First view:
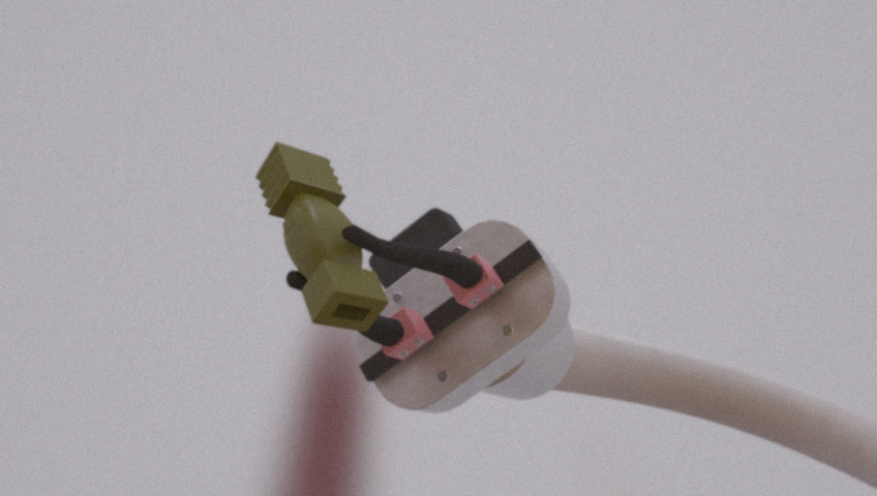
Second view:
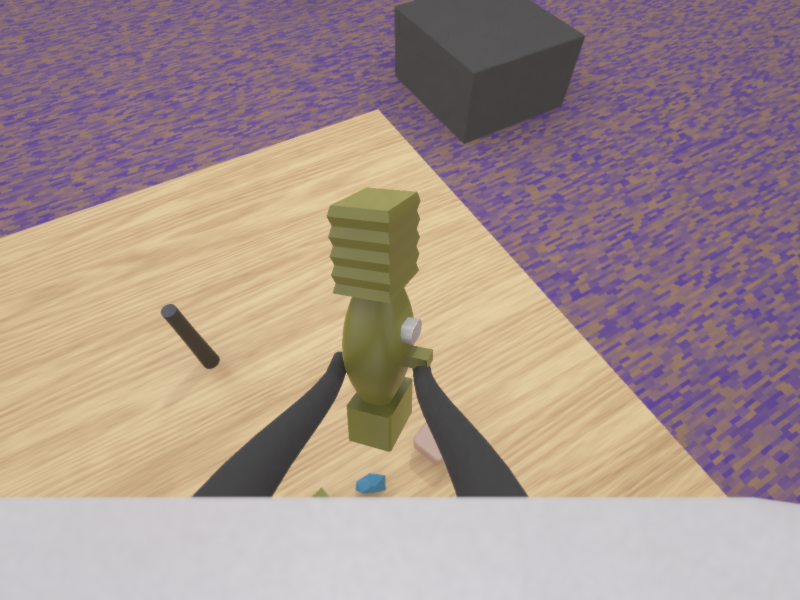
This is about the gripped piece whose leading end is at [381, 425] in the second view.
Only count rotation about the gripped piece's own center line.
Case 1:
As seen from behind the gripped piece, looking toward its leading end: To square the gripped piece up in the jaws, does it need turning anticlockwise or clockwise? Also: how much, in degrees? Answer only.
Anticlockwise, 21 degrees

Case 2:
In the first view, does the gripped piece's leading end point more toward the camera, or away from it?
Toward

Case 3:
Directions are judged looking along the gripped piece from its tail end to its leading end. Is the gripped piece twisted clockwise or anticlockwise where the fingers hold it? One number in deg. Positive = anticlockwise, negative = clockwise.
-21
